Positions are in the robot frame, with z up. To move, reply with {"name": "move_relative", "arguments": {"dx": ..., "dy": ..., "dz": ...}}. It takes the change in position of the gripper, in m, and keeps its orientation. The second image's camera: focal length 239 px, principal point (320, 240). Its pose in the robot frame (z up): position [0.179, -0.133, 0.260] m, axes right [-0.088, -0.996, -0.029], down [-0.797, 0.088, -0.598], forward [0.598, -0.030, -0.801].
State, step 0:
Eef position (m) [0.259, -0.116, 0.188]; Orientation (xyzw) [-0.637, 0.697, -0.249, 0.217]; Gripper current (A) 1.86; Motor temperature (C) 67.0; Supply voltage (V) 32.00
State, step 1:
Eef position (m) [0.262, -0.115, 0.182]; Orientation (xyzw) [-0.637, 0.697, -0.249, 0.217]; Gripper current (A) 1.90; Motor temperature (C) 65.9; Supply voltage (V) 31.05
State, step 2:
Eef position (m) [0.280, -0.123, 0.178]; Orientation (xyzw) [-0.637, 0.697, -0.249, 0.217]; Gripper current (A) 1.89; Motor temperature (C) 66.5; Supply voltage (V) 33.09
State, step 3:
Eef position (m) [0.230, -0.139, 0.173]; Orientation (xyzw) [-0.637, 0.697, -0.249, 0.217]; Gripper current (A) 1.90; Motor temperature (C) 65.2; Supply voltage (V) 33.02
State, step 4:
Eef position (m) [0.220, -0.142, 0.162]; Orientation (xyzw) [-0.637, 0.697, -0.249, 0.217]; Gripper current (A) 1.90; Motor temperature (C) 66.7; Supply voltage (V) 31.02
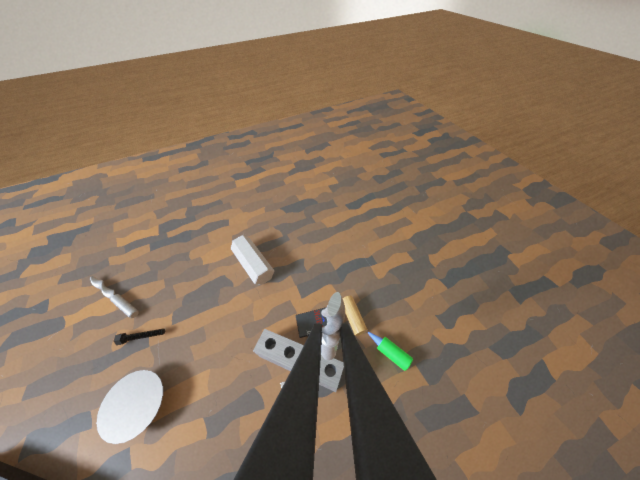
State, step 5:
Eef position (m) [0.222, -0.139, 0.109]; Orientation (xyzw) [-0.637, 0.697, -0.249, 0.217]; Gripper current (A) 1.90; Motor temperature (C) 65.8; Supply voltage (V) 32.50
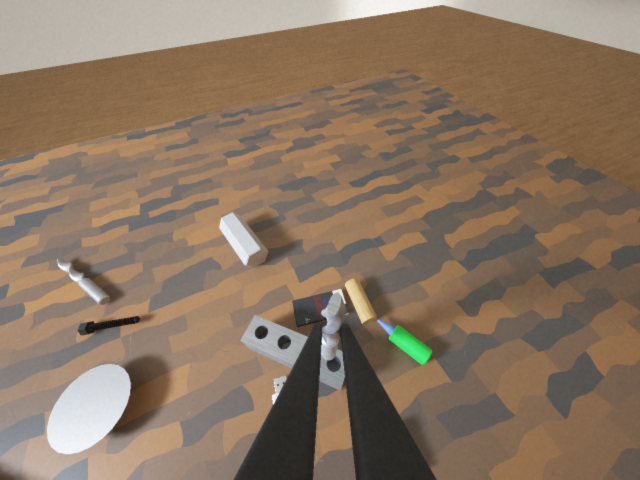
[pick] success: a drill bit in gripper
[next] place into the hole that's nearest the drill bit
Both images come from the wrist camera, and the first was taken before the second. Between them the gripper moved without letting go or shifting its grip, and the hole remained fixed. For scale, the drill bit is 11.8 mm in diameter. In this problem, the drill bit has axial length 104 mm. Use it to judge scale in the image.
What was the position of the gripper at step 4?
[0.220, -0.142, 0.162]
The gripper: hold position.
{"name": "move_relative", "arguments": {"dx": 0.000, "dy": 0.000, "dz": 0.000}}
